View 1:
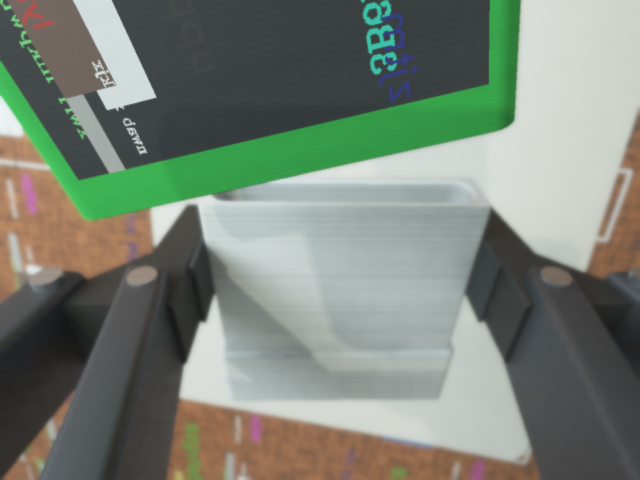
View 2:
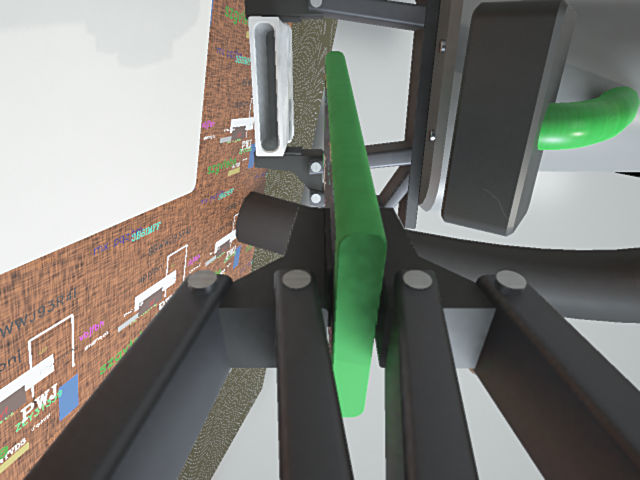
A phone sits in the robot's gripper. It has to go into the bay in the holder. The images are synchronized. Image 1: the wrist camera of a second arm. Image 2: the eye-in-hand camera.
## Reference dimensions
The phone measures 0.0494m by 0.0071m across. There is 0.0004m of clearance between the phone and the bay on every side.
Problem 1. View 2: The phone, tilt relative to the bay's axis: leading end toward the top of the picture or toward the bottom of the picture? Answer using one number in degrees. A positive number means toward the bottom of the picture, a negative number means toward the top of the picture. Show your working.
Leading end at (333, 119)
50 mm back along its center line: (339, 184)
If it were straight, that would be at (340, 143)
The difference has a component of 42.7 px toward the bottom of the picture
At about 3.55 px/mm, that's 42.7 / 3.55 = 12.0 mm
Its rear end leans asin(12.0 / 50) = 14° that way, so its leading end points toward the top of the picture
Final answer: -14
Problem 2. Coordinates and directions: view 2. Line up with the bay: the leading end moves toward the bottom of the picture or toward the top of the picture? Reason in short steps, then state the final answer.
Leading end at (333, 119), bay at (266, 90)
Gap along the axis ≈ 17.7 mm
Pushed straight in, it lands at (331, 114)
Its miss has a component of 23.5 px toward the bottom of the picture
Scale that way ≈ 2.5 px/mm
Offset = 23.5 / 2.5 = 9.4 mm
Final answer: up
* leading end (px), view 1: (286, 165)
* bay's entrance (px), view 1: (344, 190)
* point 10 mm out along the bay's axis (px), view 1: (347, 140)
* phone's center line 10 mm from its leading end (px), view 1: (258, 75)
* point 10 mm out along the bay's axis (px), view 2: (263, 92)
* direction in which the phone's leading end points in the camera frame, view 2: [-0.01, -0.61, 0.79]
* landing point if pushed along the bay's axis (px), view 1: (290, 283)
